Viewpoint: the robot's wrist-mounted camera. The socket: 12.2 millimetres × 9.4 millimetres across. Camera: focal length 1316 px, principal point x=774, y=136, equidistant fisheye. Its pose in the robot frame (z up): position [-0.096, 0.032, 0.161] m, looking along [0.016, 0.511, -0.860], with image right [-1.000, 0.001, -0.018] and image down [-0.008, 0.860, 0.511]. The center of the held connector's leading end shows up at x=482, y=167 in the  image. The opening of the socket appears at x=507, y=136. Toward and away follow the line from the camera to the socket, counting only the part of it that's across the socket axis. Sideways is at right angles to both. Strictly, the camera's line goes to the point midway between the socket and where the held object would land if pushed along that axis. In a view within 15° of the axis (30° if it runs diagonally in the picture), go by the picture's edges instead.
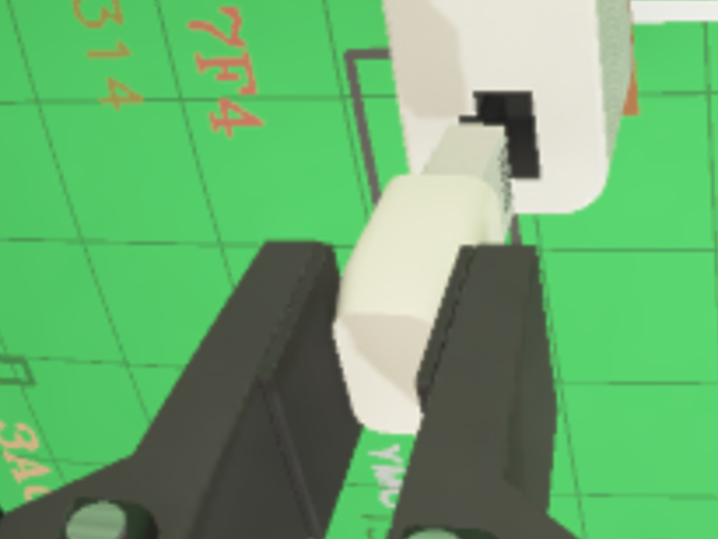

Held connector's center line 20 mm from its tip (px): x=438, y=270
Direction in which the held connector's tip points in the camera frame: [0.04, -0.51, 0.86]
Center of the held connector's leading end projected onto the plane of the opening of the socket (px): x=495, y=133
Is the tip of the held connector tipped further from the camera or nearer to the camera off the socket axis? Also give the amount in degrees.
0.6 deg nearer
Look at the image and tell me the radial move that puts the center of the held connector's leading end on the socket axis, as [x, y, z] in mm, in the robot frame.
[-1.5, 0.3, 0.0]
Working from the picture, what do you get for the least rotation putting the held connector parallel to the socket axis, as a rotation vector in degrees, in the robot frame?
[0, -1, 0]
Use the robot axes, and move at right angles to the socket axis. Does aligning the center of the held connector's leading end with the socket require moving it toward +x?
No
